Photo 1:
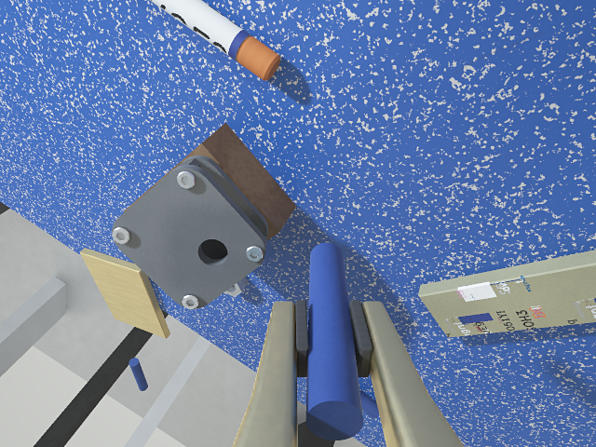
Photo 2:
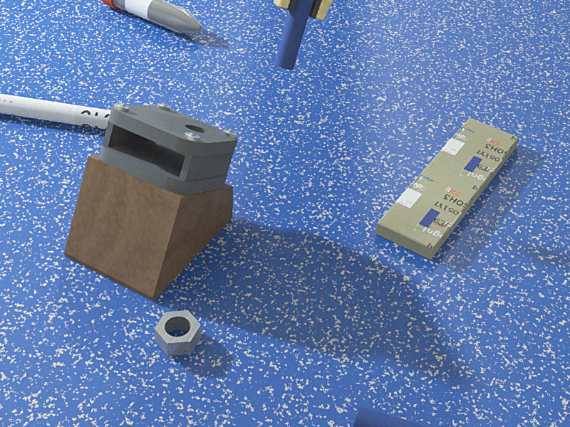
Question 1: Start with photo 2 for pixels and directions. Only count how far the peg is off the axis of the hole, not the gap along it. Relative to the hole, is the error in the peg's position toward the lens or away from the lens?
Away from the lens

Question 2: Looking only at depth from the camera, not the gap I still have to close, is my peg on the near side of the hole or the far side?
It's on the far side.

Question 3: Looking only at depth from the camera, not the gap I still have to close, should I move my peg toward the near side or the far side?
Toward the near side.

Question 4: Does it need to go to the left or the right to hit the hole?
left

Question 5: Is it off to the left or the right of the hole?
right

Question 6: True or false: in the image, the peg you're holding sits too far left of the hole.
False

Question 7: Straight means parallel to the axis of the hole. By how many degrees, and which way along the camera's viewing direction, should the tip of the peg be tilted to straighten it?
5° toward the camera

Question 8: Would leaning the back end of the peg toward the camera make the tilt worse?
Yes
